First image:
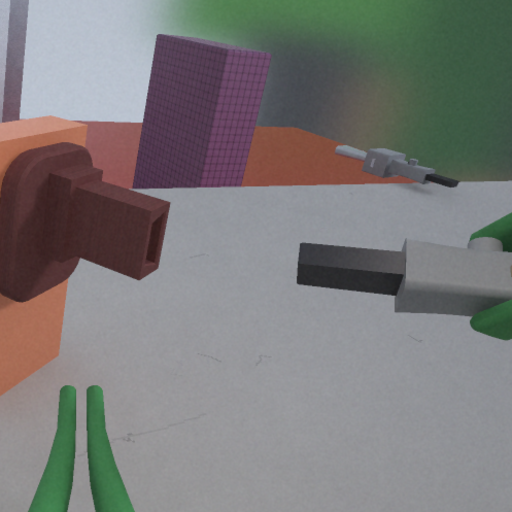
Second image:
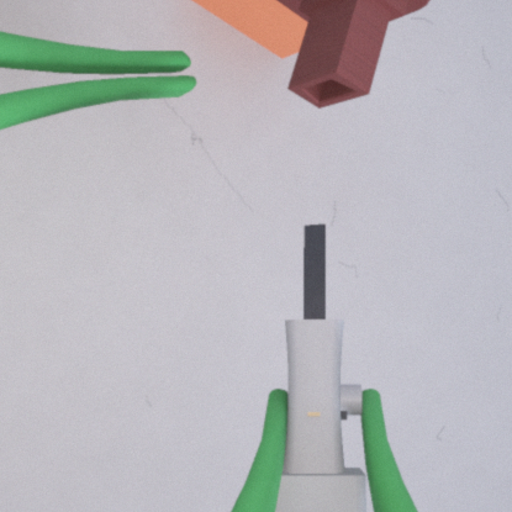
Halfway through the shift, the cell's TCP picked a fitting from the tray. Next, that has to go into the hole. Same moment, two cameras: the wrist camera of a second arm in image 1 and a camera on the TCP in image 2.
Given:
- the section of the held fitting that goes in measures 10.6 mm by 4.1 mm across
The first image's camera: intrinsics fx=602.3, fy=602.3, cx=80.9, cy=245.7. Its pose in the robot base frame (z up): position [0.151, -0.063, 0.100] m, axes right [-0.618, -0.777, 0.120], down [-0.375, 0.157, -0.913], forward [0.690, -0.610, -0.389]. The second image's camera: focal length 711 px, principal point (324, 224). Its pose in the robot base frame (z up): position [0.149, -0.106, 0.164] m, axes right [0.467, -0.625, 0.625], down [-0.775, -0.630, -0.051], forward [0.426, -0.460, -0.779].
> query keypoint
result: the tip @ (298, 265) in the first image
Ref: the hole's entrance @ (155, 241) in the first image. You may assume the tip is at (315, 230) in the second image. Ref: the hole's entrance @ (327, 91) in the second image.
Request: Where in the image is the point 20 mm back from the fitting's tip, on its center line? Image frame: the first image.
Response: (411, 277)
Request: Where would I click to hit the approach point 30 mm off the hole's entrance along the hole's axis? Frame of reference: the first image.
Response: (290, 288)
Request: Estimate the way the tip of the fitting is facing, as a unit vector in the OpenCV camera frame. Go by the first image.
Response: [-0.93, -0.10, 0.36]
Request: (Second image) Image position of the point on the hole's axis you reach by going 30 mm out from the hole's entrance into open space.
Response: (287, 226)
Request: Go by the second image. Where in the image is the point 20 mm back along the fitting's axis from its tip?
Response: (314, 334)
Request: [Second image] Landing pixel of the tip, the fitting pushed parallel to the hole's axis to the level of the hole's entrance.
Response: (352, 97)
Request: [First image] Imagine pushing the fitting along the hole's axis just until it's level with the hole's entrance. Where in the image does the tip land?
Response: (165, 221)
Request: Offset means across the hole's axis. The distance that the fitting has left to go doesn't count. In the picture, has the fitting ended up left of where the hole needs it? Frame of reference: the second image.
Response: No
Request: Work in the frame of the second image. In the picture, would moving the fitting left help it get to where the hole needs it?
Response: Yes
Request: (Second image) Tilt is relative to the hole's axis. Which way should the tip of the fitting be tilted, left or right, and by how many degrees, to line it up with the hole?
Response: Right, 15 degrees
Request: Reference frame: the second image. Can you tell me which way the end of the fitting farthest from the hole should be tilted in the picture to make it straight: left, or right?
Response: Left
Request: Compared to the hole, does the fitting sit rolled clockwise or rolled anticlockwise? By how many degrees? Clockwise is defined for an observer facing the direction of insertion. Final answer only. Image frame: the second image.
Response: 40° anticlockwise
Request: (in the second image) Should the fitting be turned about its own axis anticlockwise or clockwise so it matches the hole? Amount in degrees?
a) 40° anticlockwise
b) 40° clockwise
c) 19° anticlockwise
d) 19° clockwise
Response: b
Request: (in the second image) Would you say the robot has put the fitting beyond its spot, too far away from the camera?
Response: No
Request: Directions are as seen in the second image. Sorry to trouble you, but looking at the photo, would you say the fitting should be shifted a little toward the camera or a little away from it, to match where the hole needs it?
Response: away
